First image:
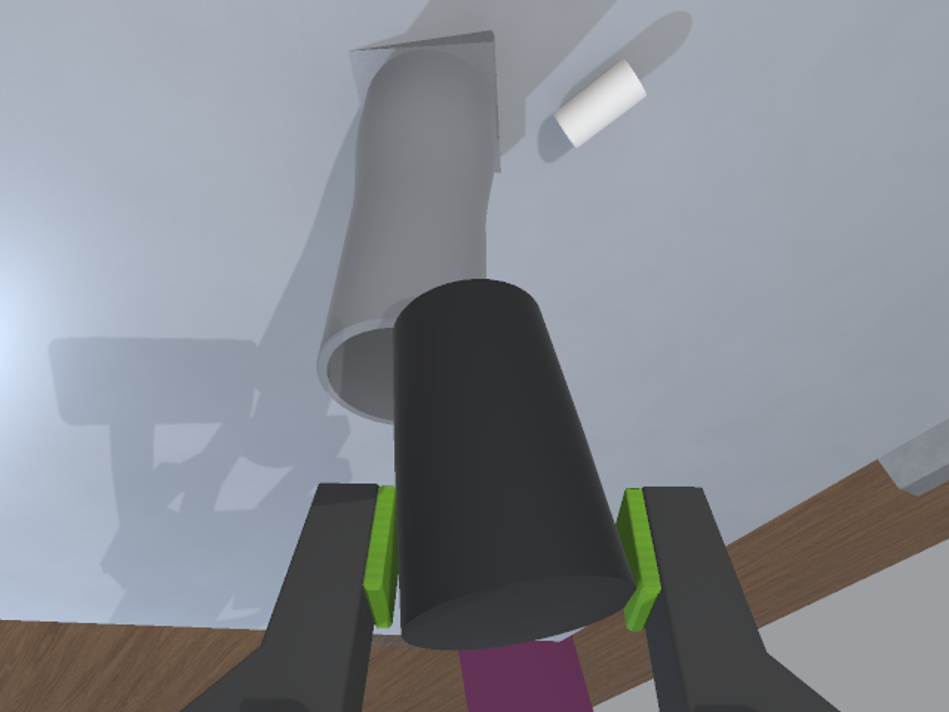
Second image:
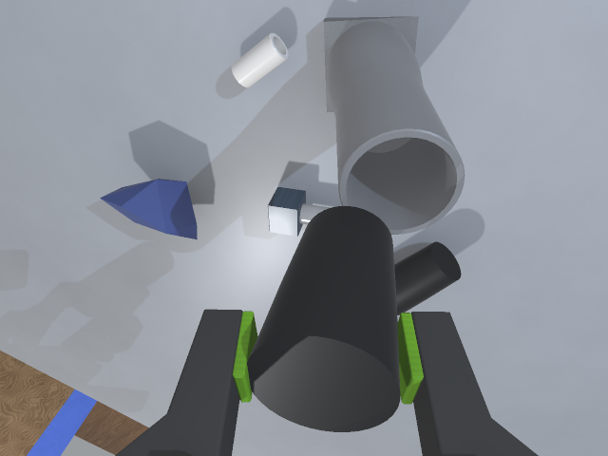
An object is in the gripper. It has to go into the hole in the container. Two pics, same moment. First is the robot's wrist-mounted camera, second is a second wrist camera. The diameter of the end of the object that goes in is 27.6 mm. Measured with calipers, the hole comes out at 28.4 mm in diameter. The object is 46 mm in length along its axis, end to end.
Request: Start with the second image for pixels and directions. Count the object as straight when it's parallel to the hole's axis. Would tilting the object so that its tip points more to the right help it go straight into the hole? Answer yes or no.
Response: no
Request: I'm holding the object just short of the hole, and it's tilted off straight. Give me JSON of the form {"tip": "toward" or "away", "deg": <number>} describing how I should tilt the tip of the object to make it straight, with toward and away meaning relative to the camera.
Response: {"tip": "toward", "deg": 6}
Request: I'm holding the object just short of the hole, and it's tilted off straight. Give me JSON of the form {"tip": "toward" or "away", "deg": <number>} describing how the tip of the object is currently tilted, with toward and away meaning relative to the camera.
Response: {"tip": "away", "deg": 6}
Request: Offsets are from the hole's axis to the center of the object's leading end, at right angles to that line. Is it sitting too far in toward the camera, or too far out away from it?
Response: Too far out away from it
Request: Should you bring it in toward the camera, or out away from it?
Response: In toward the camera
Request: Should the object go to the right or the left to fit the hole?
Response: It should go to the right.
